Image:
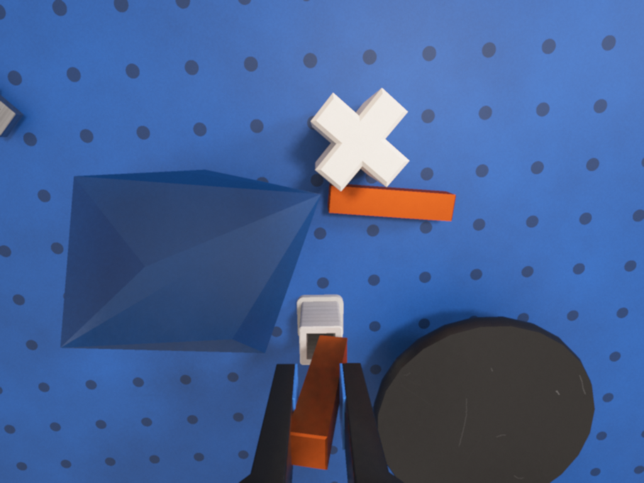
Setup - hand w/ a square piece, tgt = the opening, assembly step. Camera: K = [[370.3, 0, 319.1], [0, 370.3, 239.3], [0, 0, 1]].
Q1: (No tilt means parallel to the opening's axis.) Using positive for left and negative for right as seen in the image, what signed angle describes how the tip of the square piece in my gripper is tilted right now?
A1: -11°
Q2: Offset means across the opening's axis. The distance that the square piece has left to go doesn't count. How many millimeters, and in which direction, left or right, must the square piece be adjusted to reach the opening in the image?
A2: 4.9 mm, left
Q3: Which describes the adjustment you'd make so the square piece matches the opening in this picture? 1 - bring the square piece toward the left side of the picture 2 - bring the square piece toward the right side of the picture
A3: 1
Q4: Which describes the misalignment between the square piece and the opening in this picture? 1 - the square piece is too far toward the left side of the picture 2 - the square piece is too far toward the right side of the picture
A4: 2
